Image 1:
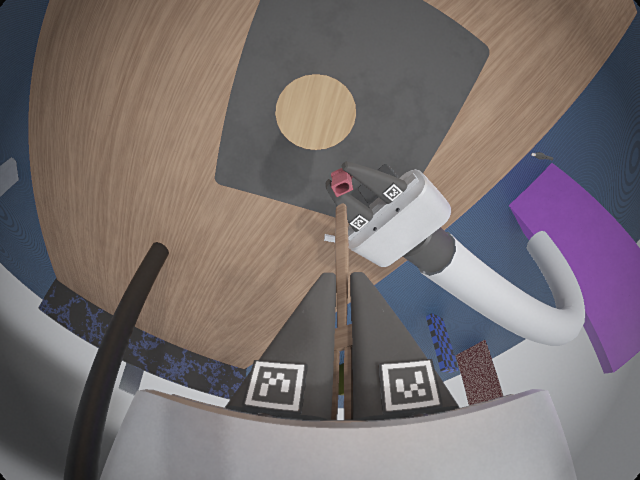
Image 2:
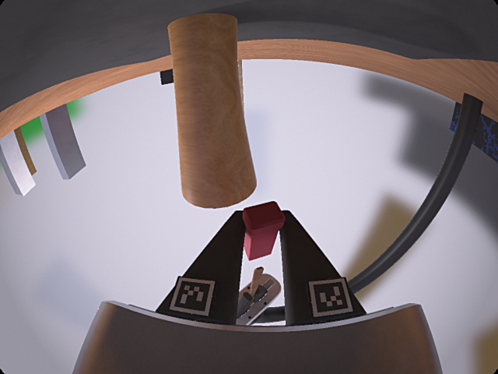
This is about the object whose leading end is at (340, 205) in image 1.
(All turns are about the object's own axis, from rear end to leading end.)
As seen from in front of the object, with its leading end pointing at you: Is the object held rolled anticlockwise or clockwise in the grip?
clockwise
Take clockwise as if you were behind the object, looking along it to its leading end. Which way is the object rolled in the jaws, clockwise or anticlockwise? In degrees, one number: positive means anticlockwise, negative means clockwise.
26
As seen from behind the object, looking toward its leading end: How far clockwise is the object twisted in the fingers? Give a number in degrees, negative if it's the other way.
-26
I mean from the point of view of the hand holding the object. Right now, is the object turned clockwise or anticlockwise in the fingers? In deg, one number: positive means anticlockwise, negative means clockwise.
26
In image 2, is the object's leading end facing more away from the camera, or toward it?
toward
